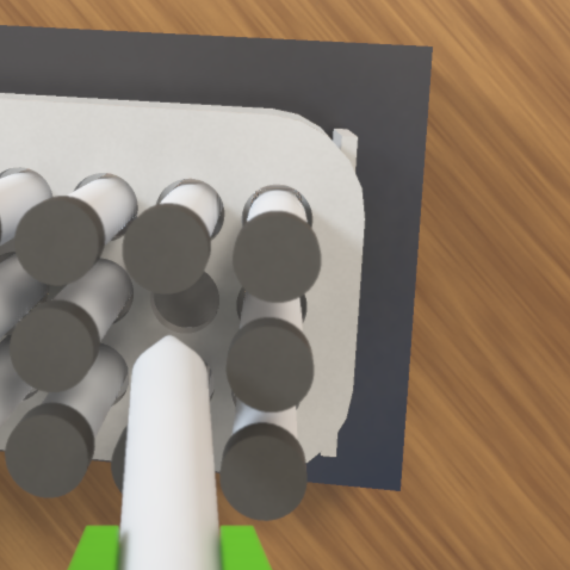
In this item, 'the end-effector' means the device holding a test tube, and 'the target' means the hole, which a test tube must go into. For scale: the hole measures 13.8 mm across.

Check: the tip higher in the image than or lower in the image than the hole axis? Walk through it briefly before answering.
Tip at (169, 343), hole at (184, 299)
Gap along the axis ≈ 36.8 mm
Pushed straight in, it lands at (191, 291)
Its miss has a component of 8.0 px toward the top of the picture
Scale that way ≈ 5.01 px/mm
Offset = 8.0 / 5.01 = 1.6 mm
Final answer: higher
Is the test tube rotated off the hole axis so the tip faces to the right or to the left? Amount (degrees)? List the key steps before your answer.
Tip at (169, 343)
30 mm back along its center line: (169, 460)
If it were straight, that would be at (142, 409)
The difference has a component of 26.0 px to the right
At about 7.81 px/mm, that's 26.0 / 7.81 = 3.3 mm
Its rear end leans asin(3.3 / 30) = 6° that way, so its tip points to the left
Final answer: left, 6°
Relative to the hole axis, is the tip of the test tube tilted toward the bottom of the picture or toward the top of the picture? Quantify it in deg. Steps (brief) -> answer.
Tip at (169, 343)
30 mm back along its center line: (169, 460)
If it were straight, that would be at (142, 409)
The difference has a component of 52.0 px toward the bottom of the picture
At about 7.69 px/mm, that's 52.0 / 7.69 = 6.8 mm
Its rear end leans asin(6.8 / 30) = 13° that way, so its tip points toward the top of the picture
Final answer: up, 13°
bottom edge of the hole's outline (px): (184, 333)
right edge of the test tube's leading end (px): (178, 343)
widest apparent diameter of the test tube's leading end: 18 px
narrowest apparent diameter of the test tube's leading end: 16 px
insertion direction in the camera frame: [0.11, -0.06, 0.99]
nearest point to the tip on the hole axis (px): (162, 353)
